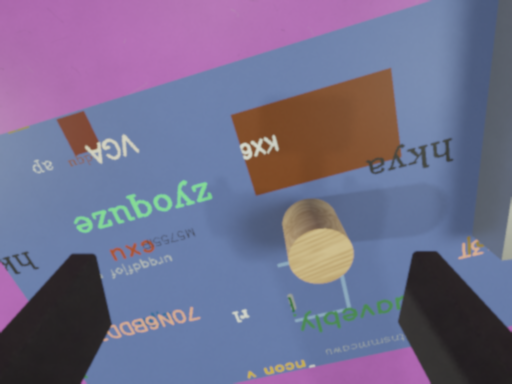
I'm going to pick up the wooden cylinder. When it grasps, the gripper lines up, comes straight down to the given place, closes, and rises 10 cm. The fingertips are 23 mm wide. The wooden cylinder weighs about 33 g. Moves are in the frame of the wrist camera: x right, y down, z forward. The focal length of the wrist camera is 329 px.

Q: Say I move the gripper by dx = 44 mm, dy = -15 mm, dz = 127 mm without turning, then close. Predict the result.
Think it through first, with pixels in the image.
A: Open fingertips: (266, 205) and (383, 205)
Their height above the table: 23 mm
Way in: clear.
The fingers overlap it by 21 mm from their tips.
They only catch its edge, so the first finger pushes it aside.
Answer: A finger catches its edge, and pushes it aside.

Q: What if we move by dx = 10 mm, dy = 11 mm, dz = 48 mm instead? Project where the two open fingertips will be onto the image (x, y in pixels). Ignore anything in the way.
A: (185, 282) and (373, 280)

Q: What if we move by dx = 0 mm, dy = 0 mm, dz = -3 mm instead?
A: (100, 292) and (408, 290)
